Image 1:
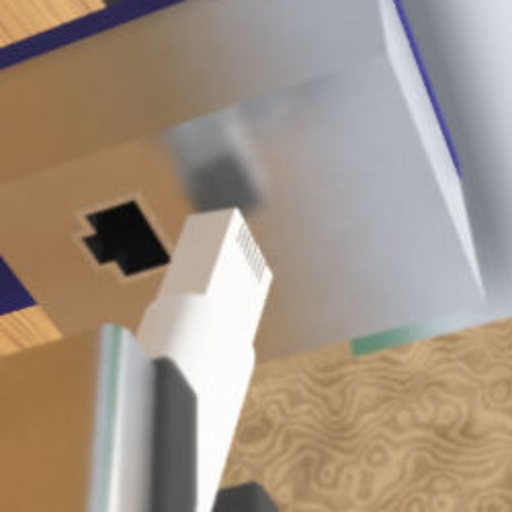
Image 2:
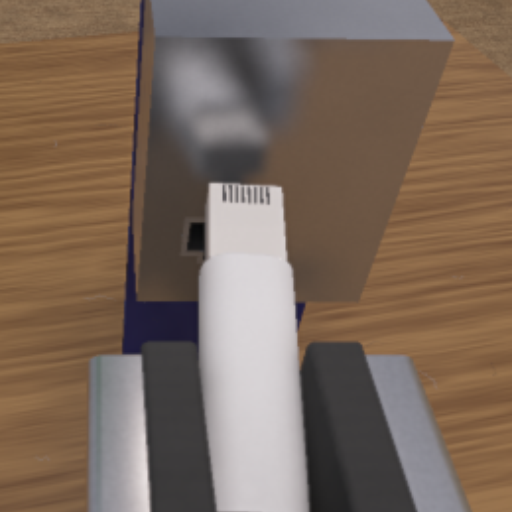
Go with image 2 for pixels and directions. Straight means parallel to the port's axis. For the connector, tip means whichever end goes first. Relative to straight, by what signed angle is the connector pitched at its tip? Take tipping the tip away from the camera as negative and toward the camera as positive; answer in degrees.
+12°

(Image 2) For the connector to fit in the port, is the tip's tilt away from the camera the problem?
No

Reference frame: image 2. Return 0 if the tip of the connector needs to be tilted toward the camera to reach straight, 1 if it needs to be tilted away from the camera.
1

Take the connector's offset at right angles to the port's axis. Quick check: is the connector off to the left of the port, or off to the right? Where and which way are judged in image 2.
It's off to the right.

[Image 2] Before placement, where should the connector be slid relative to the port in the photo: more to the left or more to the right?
It should be slid more to the left.

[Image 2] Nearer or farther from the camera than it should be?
nearer

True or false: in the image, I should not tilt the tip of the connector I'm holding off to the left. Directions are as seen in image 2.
False
